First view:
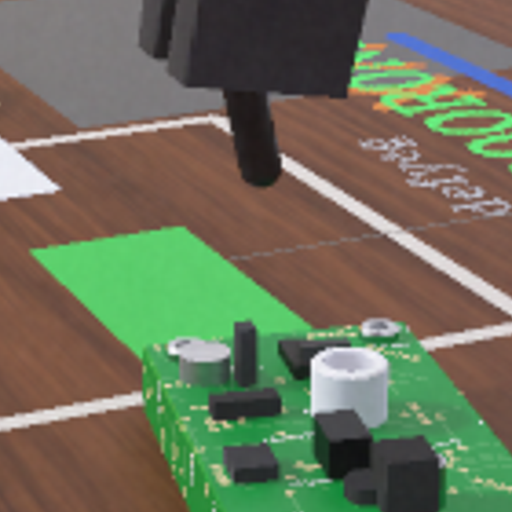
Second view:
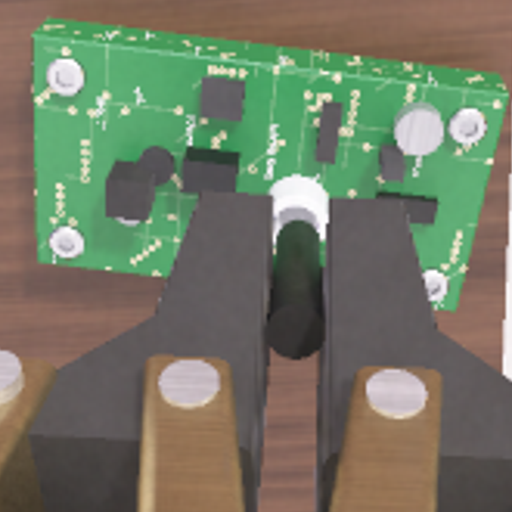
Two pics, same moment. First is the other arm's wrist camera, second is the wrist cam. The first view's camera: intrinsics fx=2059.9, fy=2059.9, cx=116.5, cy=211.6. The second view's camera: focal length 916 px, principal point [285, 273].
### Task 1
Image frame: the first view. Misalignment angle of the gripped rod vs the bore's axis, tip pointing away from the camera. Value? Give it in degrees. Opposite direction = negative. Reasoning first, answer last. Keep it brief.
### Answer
If it were straight, the gripped rod would be seen about 71° from end-on
It's seen about 68° from end-on
Its rear end leans 71 - 68 = 3° nearer to the camera, so its tip points further from the camera
Final answer: 3
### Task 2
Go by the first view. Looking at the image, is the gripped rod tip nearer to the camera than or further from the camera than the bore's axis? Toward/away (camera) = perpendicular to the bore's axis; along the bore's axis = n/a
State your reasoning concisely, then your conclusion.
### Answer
The first view: tip at [264, 186], bore at [350, 360]
The second view: tip at [298, 235], bore at [295, 226]
Let g be the gap along the axis, d the offset away from the first view's camera, and s the offset to the right in the first view
s ≈ -11.2 mm
In the first view it looks 22.1 mm out along the axis: 0.92 g + 0.4 d + 0.01 s = 22.1
In the second view it looks 0.4 mm across the axis (right is positive): 0.94 d - 0.33 s = 0.4
Solving: g = 25.7 mm, d = -3.5 mm
Final answer: Nearer
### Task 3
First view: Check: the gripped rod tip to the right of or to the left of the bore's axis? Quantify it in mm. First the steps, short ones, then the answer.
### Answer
Tip at [264, 186], bore at [350, 360]
Gap along the axis ≈ 25.7 mm
Pushed straight in, it lands at [265, 370]
Its miss has a component of 84.7 px to the left
Scale that way ≈ 7.57 px/mm
Offset = 84.7 / 7.57 = 11.2 mm
Final answer: Left, 11.2 mm
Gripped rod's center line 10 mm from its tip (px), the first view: [249, 114]
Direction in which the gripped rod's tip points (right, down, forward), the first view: [0.22, 0.91, 0.36]
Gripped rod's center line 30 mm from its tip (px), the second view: [295, 324]
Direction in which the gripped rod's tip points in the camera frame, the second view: [0.02, -0.32, 0.95]
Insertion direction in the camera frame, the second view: [0.04, -0.50, 0.87]
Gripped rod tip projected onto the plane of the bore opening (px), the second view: [302, 156]
